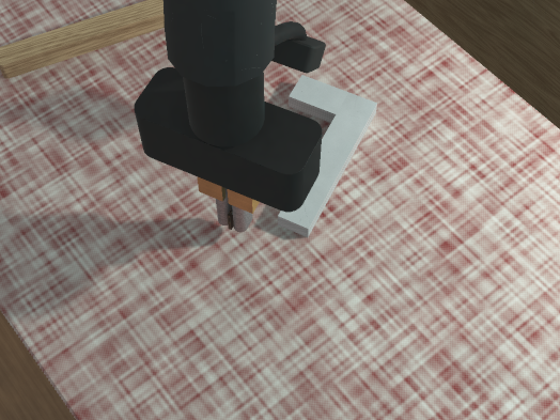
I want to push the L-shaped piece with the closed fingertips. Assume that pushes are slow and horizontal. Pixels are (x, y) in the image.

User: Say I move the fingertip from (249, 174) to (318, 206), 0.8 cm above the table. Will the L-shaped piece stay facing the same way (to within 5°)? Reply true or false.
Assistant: false
